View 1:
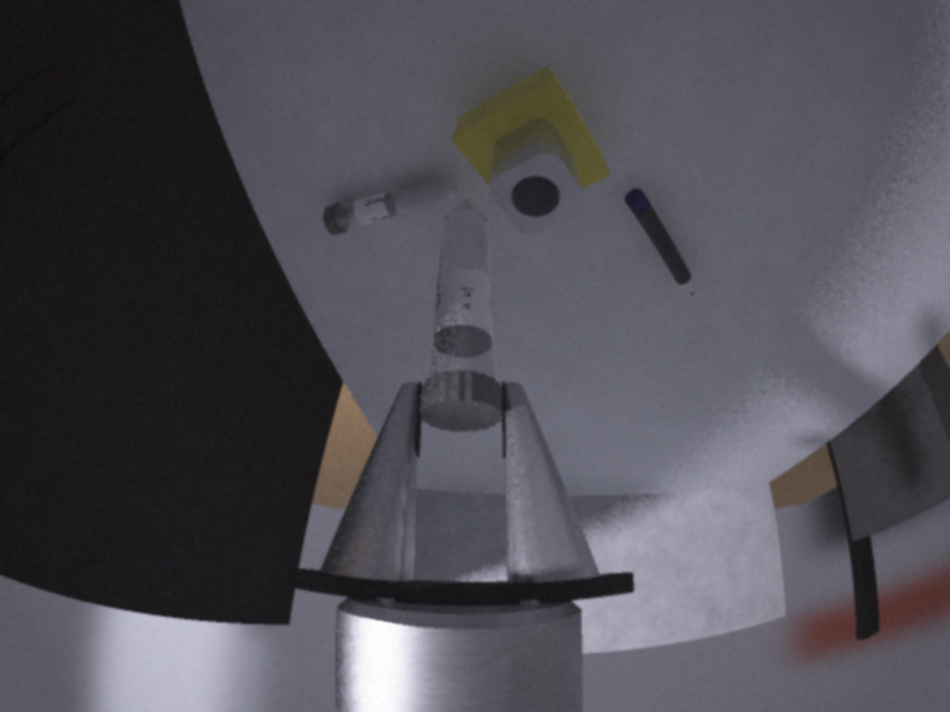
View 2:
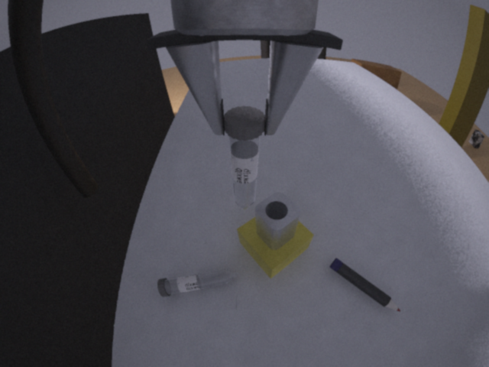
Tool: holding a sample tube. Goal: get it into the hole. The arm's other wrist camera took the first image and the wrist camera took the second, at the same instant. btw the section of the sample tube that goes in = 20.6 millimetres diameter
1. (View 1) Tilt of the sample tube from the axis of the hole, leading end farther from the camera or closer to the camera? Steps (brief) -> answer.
If it were straight, the sample tube would be seen about 32° from end-on
It's seen about 36° from end-on
Its back end leans 36 - 32 = 4° farther from the camera, so its leading end points closer to the camera
So: Closer

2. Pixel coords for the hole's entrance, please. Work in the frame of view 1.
[535, 197]

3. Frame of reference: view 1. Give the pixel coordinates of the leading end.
[466, 203]

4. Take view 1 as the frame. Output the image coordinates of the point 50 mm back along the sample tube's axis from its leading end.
[464, 278]

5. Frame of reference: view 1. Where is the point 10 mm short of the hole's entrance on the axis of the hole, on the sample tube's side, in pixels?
[536, 207]

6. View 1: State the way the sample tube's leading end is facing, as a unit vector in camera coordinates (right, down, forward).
[0.00, -0.85, 0.53]

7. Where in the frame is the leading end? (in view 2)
[244, 207]

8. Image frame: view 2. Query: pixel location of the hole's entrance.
[276, 210]

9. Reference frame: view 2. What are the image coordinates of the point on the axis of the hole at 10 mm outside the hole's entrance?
[277, 204]

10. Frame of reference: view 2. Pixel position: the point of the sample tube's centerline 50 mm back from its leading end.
[244, 176]

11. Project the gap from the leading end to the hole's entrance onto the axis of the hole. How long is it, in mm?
8.5 mm

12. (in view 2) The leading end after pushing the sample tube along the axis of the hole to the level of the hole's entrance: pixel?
[245, 212]

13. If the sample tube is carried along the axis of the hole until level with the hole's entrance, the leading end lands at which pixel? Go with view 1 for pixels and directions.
[467, 194]
